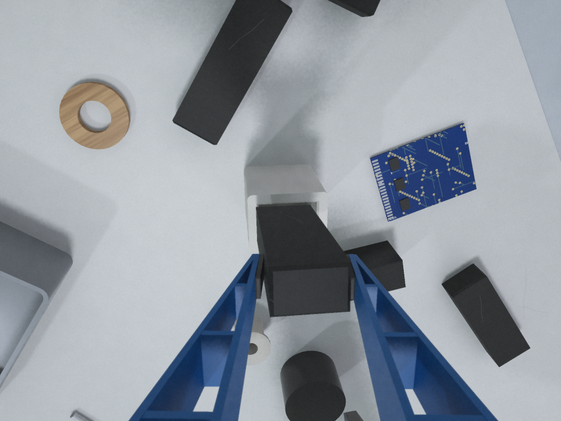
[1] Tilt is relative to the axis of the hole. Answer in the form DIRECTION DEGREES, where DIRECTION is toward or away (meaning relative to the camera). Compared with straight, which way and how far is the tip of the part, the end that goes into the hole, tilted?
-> away 8
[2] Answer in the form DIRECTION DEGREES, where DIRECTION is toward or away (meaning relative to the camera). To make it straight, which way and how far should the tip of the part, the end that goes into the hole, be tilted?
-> toward 8
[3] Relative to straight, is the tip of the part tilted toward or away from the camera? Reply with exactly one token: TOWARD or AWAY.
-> AWAY
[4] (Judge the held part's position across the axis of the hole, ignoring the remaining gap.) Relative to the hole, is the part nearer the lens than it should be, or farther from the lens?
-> Nearer
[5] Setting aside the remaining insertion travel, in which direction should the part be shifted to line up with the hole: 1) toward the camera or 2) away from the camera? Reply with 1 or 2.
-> 2
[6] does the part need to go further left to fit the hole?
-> no
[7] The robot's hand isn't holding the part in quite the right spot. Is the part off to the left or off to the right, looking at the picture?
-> It's off to the left.
